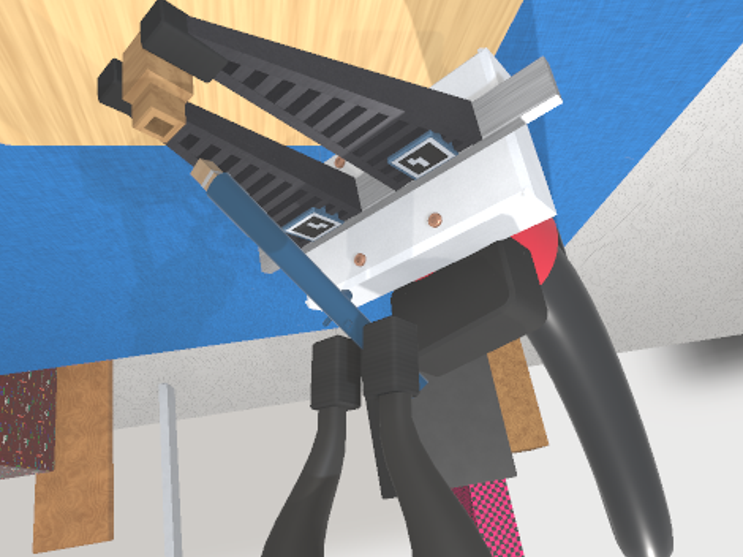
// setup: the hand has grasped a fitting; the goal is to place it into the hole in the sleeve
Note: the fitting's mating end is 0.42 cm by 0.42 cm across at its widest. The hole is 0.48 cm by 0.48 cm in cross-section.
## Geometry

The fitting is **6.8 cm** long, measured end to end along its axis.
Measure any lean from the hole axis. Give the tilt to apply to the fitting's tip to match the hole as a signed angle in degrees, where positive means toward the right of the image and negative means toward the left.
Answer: +34.9°

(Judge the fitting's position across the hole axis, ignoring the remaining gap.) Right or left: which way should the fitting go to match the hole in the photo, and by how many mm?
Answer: Left, 8.5 mm
